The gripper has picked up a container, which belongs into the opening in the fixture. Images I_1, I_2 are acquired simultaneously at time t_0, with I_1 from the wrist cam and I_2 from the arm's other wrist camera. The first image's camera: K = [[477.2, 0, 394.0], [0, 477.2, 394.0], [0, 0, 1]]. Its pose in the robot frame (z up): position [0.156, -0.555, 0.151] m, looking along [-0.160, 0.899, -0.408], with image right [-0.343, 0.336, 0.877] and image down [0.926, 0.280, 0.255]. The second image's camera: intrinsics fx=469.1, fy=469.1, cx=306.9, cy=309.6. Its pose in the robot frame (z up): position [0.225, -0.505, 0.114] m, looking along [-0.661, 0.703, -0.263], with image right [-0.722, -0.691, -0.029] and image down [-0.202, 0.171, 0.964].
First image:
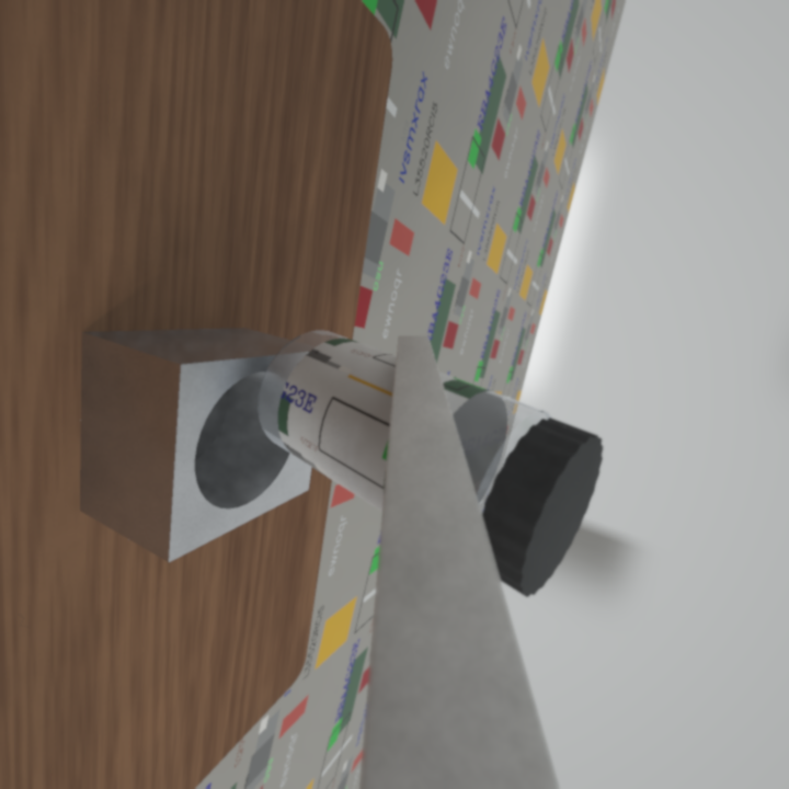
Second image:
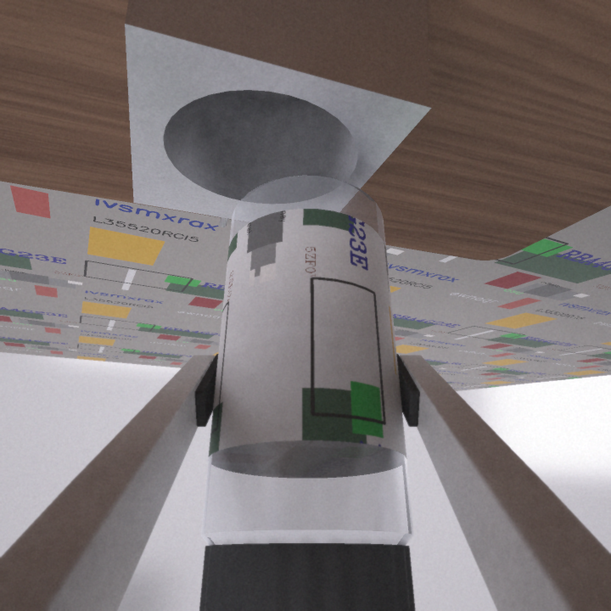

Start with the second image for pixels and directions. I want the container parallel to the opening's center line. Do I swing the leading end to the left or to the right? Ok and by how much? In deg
1° right

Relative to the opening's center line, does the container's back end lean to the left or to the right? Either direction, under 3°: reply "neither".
neither

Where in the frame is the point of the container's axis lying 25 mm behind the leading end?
(307,297)

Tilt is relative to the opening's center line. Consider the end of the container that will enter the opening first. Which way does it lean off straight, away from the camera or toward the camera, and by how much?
Away from the camera, 13°

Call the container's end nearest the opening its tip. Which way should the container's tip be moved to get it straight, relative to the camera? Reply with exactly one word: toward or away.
toward

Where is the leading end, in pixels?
(307,224)

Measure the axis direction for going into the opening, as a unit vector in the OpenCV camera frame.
[0.03, -0.96, 0.26]

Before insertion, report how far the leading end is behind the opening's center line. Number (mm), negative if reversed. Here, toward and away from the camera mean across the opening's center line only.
+21.3

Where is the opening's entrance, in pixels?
(262,158)

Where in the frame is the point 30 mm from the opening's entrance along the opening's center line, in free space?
(255,267)

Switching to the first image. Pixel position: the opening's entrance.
(252,440)

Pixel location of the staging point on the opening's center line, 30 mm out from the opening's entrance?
(323,468)

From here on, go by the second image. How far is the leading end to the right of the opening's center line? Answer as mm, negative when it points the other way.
+13.3

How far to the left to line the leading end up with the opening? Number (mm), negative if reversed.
+13.3

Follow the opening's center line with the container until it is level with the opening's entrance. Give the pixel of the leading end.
(308,201)

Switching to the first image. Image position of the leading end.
(307,389)

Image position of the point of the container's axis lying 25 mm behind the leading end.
(355,413)

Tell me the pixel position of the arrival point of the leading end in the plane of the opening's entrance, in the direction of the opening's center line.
(290,383)

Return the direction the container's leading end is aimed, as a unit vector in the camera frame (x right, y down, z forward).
[-0.75, -0.32, 0.58]

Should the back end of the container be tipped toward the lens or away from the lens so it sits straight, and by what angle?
Away from the lens, 11°

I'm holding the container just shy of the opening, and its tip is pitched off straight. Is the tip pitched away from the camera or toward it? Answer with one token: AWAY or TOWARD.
AWAY
